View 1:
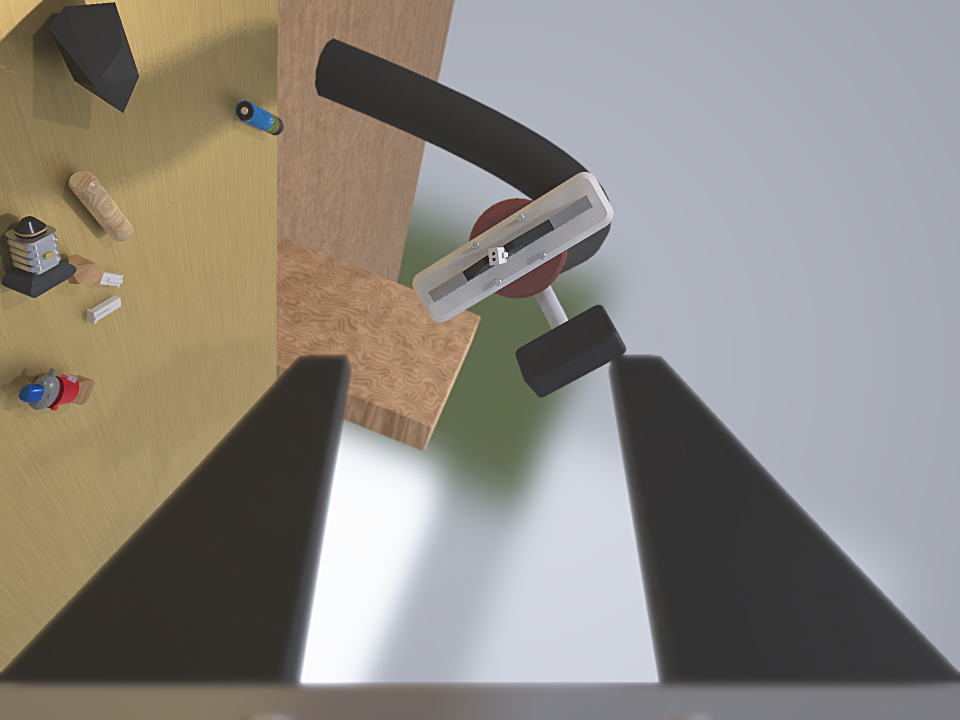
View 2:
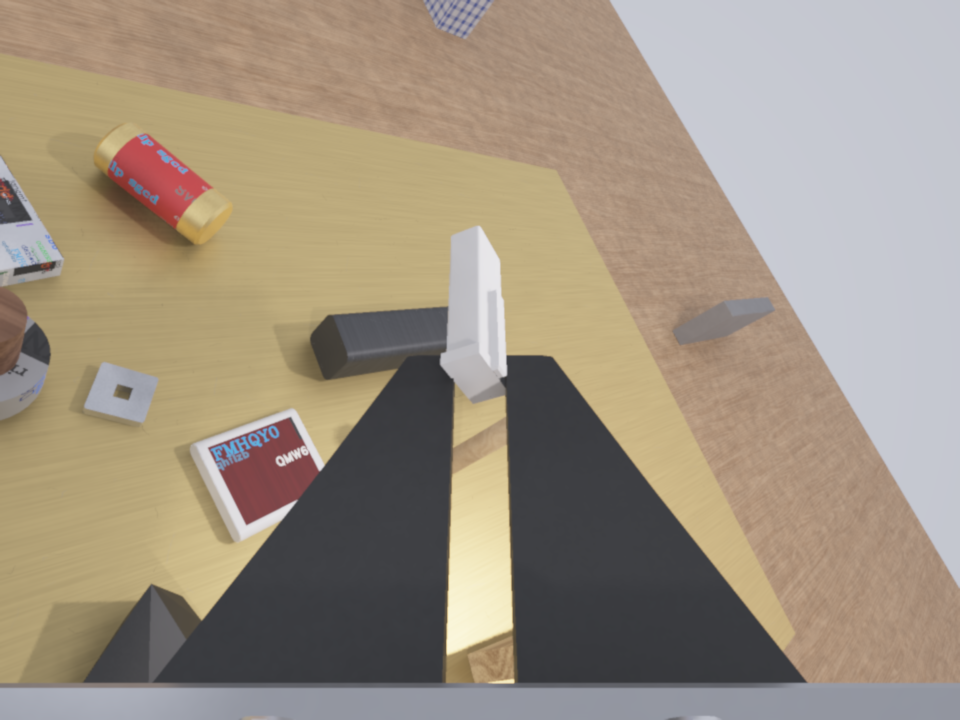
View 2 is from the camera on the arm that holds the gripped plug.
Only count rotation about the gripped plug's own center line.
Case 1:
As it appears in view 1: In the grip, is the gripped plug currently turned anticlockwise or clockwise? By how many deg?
Clockwise, 25°
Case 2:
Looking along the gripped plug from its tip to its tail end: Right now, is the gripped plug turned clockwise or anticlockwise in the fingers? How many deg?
Clockwise, 25°
